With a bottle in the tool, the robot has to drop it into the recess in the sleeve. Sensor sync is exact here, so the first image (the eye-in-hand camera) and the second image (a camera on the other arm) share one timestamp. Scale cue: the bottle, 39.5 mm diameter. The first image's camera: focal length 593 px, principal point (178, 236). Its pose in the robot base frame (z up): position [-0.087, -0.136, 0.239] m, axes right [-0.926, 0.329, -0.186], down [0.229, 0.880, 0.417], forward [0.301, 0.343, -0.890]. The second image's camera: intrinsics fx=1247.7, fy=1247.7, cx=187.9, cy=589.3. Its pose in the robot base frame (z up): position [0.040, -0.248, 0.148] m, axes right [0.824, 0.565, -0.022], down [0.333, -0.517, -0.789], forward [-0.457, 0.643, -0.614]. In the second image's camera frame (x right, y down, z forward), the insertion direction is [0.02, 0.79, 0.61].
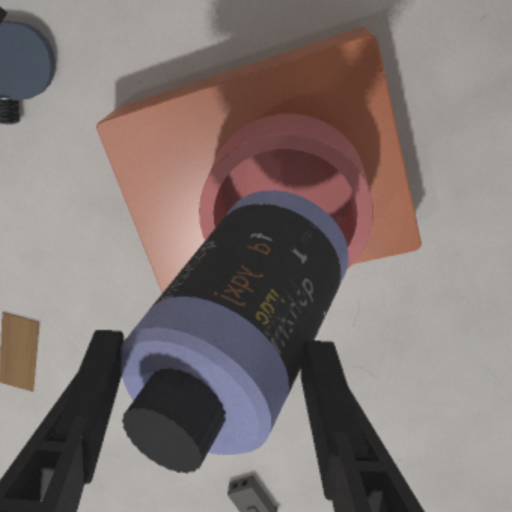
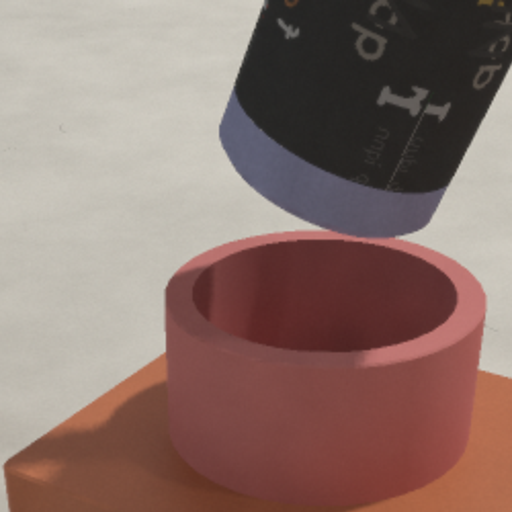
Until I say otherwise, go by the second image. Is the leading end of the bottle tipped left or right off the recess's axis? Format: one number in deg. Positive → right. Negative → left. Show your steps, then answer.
Leading end at (323, 177)
20 mm back along its center line: (371, 67)
If it were straight, that would be at (329, 54)
The difference has a component of 43.4 px right
At about 6.25 px/mm, that's 43.4 / 6.25 = 6.9 mm
Its rear end leans asin(6.9 / 20) = 20° that way, so its leading end points left
So: -20

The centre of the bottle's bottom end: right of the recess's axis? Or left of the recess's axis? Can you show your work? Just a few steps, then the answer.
Leading end at (323, 177), recess at (323, 291)
Gap along the axis ≈ 20.4 mm
Pushed straight in, it lands at (318, 289)
Its miss has a component of 5.4 px left
Scale that way ≈ 5.55 px/mm
Offset = 5.4 / 5.55 = 1.0 mm
So: Left

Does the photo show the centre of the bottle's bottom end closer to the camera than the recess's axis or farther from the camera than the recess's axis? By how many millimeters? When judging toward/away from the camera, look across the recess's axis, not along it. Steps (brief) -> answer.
The second image: leading end at (323, 177), recess at (323, 291)
The first image: leading end at (285, 243), recess at (283, 217)
Let g be the gap along the axis, d the offset away from the second image's camera, and s the offset to the right in the second image
s ≈ -1.0 mm
In the second image it looks 18.9 mm out along the axis: 0.91 g + 0.41 d = 18.9
In the first image it looks 1.2 mm across the axis (right is positive): 0.74 d - 0.67 s = 1.2
Solving: g = 20.4 mm, d = 0.7 mm
So: Farther, 0.7 mm

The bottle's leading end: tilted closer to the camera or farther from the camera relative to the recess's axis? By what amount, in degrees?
Farther, 6 degrees
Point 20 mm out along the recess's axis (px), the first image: (281, 243)
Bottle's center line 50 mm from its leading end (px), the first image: (215, 354)
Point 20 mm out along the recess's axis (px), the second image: (329, 181)
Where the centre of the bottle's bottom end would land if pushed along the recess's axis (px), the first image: (287, 217)

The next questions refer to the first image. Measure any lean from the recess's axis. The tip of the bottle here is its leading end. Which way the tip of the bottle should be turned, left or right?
It should be turned to the left.

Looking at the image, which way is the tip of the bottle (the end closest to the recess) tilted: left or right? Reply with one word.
right
